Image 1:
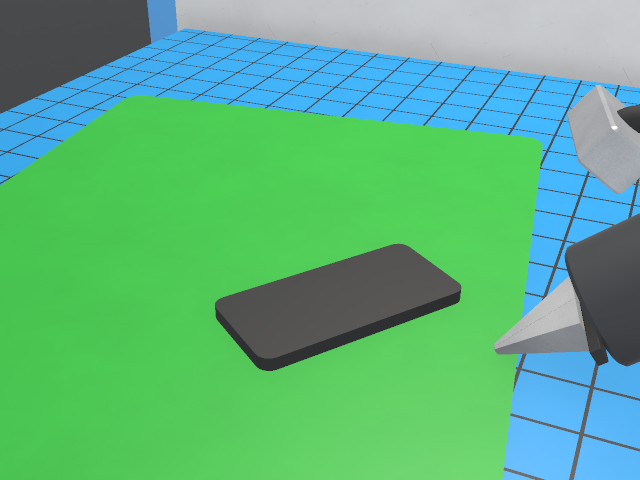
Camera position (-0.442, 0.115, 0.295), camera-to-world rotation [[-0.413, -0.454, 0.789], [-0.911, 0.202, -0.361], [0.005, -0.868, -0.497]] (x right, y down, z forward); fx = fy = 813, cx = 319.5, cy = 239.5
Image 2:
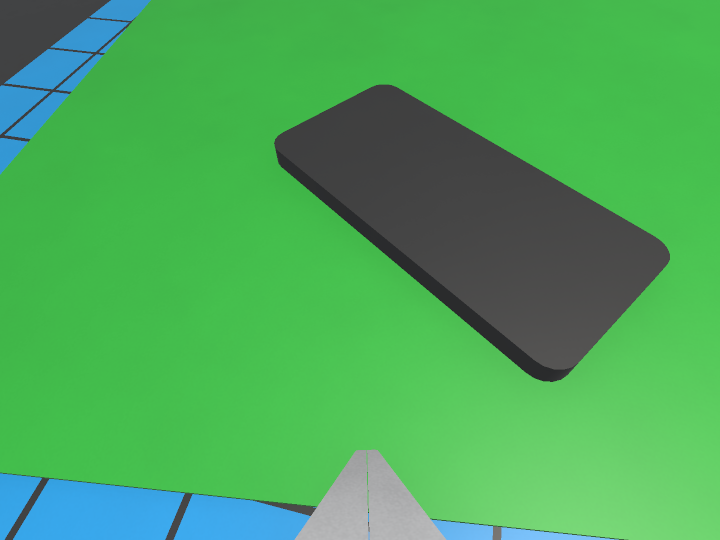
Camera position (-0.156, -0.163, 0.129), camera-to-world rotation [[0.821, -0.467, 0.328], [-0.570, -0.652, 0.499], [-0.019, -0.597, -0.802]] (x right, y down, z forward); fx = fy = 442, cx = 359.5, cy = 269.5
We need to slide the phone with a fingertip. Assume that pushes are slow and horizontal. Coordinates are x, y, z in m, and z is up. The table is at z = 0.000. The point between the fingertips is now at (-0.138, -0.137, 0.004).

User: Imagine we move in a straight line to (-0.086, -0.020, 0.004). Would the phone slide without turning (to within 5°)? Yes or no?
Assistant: No
